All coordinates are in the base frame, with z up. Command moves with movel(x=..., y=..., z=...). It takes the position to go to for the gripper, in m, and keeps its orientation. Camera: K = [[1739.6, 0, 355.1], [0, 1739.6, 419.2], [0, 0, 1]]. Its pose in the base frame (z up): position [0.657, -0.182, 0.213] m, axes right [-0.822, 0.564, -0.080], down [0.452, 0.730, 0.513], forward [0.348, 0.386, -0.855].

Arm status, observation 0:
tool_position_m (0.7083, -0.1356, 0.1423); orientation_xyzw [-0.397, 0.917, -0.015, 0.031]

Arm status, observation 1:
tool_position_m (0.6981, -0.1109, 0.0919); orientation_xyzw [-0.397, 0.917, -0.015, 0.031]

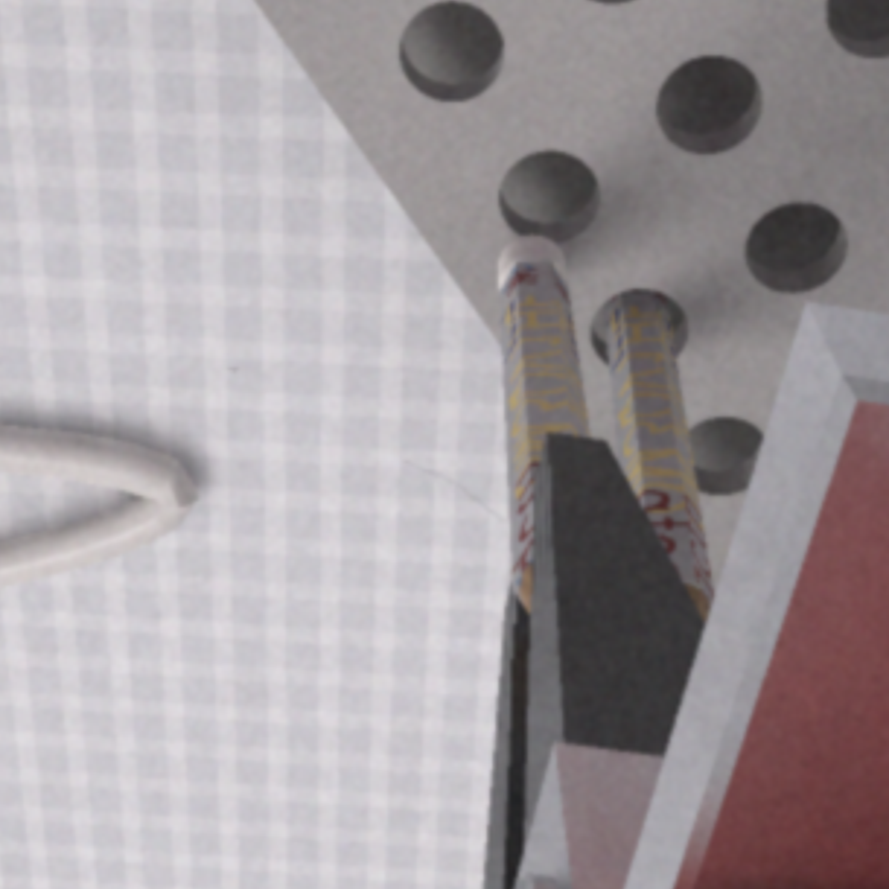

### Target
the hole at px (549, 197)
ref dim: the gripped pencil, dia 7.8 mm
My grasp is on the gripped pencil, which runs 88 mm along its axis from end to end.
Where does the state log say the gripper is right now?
(0.6981, -0.1109, 0.0919)

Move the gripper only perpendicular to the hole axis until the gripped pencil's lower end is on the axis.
movel(x=0.6923, y=-0.1164, z=0.0919)

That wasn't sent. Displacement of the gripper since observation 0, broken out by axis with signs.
(-0.0102, 0.0247, -0.0504)
